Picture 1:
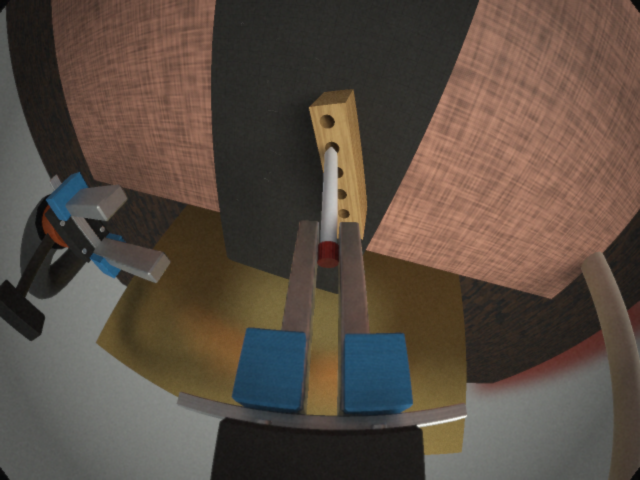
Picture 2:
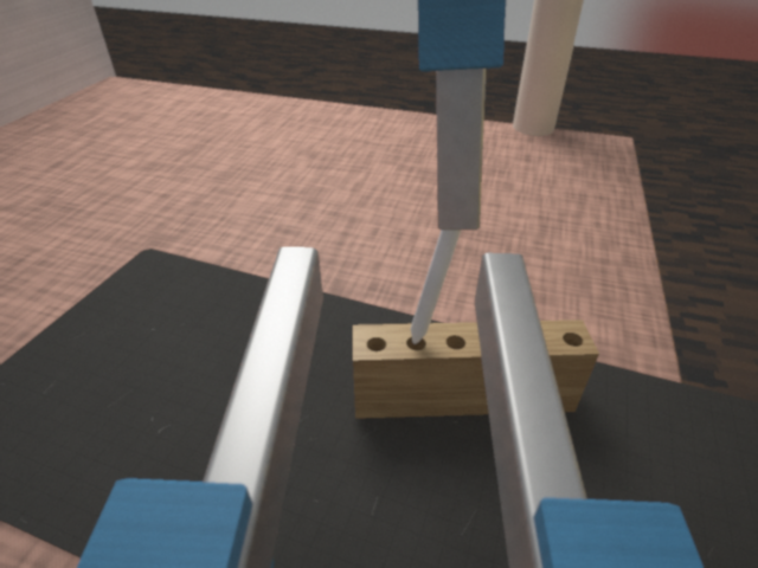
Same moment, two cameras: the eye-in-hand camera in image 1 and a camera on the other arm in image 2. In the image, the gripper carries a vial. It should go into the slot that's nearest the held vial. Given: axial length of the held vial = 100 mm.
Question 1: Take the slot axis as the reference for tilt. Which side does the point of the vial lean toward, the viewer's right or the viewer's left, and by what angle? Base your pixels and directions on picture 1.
The viewer's left, 13°
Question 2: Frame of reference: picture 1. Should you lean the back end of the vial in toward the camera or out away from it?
toward
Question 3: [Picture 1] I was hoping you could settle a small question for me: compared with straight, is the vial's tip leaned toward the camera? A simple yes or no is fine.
Yes
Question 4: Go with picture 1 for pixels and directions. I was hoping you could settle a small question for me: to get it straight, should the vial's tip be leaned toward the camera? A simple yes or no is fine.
No
